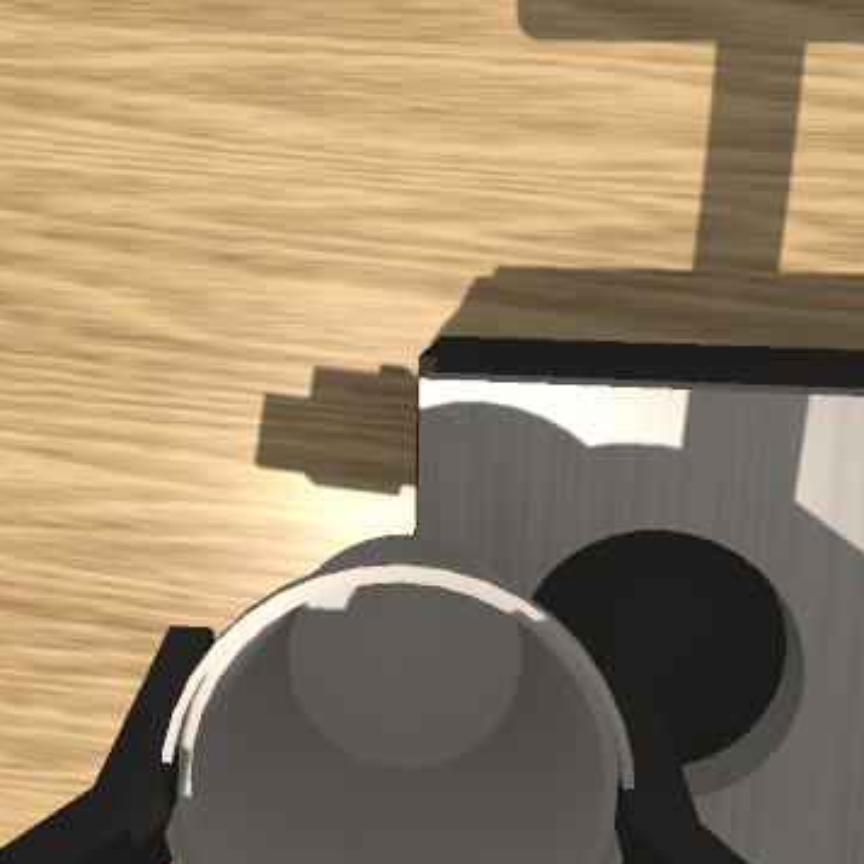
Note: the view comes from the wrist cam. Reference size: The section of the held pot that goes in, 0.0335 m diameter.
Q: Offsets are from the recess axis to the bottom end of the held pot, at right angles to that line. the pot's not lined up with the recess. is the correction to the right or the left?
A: to the right
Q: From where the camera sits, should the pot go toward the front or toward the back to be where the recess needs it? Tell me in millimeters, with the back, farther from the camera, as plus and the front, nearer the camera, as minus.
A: +3.3 mm
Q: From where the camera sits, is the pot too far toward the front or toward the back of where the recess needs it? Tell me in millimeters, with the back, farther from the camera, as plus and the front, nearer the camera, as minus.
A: -3.3 mm
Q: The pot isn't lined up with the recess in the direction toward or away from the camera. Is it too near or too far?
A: Too near
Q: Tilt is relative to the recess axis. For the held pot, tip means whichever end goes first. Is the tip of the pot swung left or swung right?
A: It's swung left.
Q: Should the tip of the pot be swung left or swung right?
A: It should be swung right.
